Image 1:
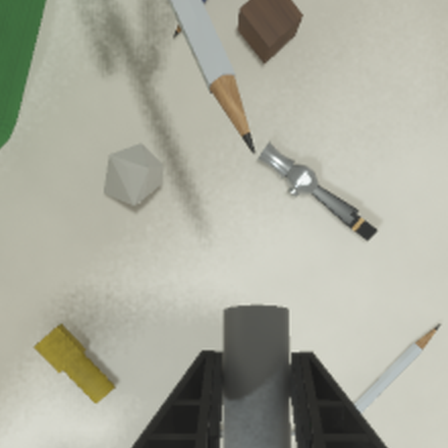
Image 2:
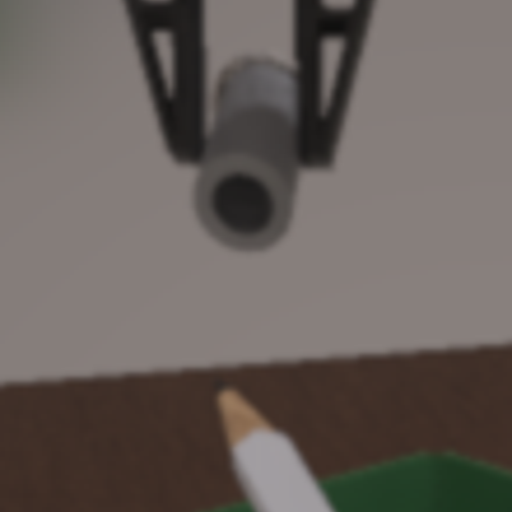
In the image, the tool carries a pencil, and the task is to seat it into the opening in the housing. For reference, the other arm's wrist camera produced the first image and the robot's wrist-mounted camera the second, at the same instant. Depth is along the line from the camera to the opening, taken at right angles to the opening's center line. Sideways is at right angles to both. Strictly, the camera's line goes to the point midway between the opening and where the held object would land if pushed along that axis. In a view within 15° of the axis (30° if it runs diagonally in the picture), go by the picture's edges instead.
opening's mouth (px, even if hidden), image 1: x=256, y=310
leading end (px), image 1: x=254, y=153
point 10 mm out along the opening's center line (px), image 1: x=255, y=269
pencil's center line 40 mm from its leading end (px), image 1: x=191, y=15
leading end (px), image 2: x=217, y=380
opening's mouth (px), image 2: x=243, y=204
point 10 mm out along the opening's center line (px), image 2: x=236, y=233
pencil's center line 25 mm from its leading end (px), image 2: x=273, y=476
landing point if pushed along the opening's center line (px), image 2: x=247, y=242
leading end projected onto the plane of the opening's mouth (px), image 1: x=255, y=314

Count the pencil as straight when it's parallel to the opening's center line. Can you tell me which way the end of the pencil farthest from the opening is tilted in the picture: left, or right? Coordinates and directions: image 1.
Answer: Left

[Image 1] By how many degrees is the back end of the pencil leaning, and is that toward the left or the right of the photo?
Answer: 24°, toward the left.

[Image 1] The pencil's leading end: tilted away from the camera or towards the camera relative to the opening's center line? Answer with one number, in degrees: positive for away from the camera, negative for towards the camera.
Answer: 0

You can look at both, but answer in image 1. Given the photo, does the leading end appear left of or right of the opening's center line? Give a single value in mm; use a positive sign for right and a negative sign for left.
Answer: -0.2

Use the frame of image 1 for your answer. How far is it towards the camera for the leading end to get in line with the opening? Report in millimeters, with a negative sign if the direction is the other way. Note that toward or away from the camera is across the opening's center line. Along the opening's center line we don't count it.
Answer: 6.2

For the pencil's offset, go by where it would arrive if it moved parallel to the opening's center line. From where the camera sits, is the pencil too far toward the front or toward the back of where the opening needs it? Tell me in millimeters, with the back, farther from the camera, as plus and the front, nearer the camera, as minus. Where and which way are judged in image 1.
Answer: +6.2 mm

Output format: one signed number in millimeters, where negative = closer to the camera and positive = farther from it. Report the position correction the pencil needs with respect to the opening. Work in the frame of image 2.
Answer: -5.9
